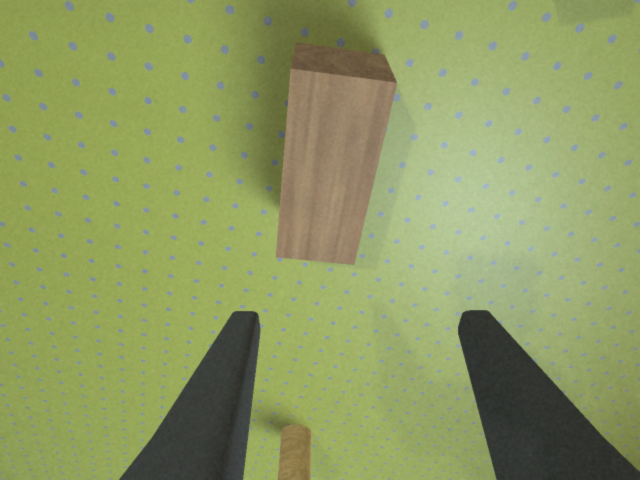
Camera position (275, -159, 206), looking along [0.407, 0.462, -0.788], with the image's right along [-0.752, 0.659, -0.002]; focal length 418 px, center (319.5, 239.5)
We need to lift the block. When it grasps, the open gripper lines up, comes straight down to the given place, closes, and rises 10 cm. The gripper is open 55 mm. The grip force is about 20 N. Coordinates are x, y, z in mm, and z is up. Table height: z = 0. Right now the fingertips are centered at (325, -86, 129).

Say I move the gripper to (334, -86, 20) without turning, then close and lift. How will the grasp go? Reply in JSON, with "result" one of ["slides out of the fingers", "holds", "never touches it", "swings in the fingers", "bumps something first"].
{"result": "holds"}

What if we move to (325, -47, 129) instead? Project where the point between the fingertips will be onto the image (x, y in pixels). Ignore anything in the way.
(435, 383)

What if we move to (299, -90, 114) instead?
(423, 228)

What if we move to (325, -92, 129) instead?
(344, 310)

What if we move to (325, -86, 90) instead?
(351, 234)
